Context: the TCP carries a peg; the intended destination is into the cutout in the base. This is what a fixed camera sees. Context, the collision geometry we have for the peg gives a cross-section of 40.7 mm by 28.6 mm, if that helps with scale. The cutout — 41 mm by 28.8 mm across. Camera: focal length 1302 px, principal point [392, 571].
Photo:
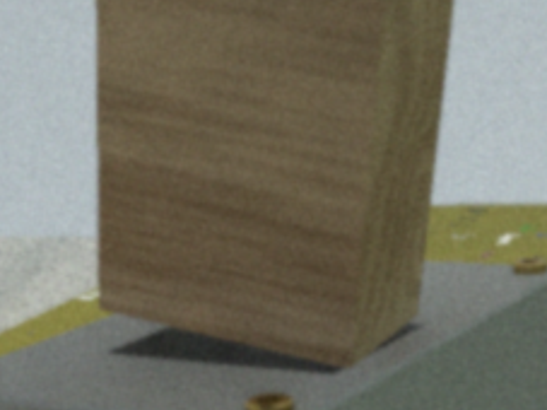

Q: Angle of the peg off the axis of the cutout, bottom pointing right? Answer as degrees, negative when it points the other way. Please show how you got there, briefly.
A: Bottom at [263, 311]
30 mm back along its center line: [274, 109]
If it were straight, that would be at [242, 106]
The difference has a component of 31.2 px right
At about 6.98 px/mm, that's 31.2 / 6.98 = 4.5 mm
Its back end leans asin(4.5 / 30) = 9° that way, so its bottom points left
Answer: -9
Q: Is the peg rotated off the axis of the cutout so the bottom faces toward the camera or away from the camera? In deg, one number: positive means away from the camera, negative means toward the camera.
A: 6
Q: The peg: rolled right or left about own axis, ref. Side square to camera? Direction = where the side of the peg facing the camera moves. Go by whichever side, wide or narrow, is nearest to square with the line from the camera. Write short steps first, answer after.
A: Across its bottom, its midline runs from [146, 285] to [385, 340]
Square to the camera, that would run from [129, 301] to [394, 322]
So it's rolled about 24° left
Answer: Left
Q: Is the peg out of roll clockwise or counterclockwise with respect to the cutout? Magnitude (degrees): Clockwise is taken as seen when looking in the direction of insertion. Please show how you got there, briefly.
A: Across its bottom, its midline runs from [146, 285] to [385, 340]
Matched to the cutout, that would run from [156, 281] to [378, 344]
So it's rolled about 7° counterclockwise
Answer: Counterclockwise, 7°
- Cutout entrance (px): [266, 338]
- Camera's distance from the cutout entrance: 20.7 cm
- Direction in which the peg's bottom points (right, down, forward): [-0.10, 0.86, 0.49]
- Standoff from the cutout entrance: 4.2 mm
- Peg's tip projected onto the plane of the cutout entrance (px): [265, 338]
